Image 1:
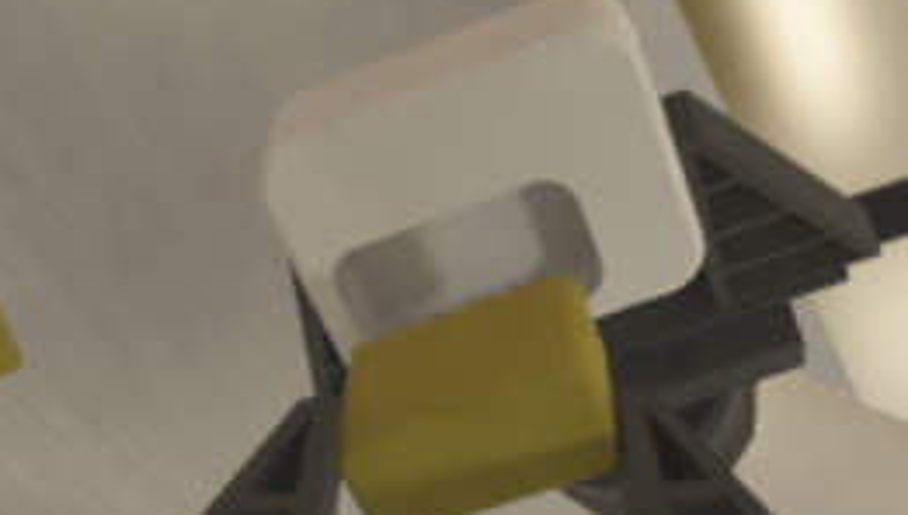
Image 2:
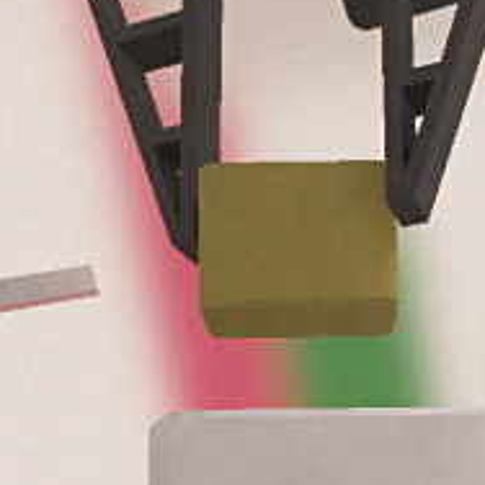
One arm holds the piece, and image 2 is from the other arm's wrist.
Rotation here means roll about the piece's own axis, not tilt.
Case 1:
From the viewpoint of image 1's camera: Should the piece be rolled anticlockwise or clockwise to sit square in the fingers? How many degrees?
20° clockwise

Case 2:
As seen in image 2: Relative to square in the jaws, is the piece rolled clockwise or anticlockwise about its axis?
clockwise
